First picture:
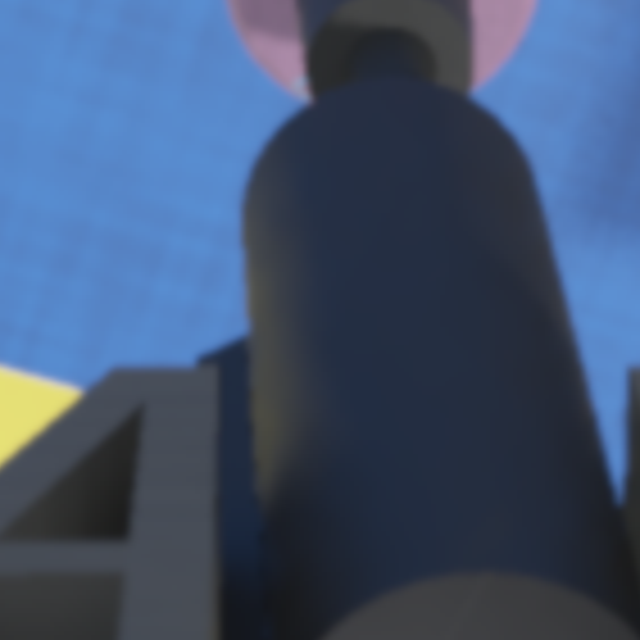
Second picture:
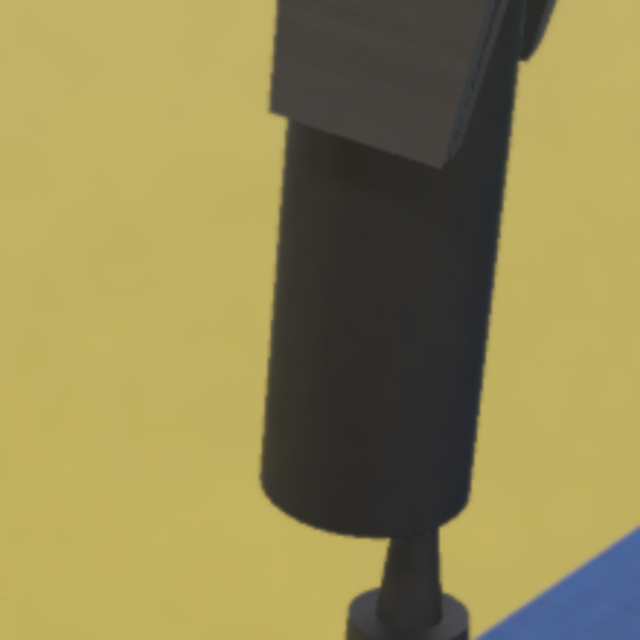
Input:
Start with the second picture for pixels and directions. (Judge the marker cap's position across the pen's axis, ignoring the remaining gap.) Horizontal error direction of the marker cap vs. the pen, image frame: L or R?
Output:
L
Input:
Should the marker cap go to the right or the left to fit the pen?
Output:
It should go to the right.
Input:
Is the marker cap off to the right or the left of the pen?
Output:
It's off to the left.
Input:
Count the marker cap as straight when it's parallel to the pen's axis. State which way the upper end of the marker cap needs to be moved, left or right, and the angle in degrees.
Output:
Left, 2 degrees
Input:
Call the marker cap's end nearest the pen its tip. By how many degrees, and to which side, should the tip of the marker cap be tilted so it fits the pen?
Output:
2° to the right
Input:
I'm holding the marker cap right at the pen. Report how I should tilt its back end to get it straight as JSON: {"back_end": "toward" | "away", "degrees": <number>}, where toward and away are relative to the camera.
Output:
{"back_end": "away", "degrees": 2}
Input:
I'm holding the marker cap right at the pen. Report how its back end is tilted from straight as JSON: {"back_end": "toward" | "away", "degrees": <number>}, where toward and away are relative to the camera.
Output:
{"back_end": "toward", "degrees": 2}
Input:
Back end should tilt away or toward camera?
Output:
away
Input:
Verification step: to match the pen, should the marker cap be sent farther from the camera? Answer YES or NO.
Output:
NO
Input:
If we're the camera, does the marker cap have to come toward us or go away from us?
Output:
toward us
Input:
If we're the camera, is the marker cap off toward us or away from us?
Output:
away from us
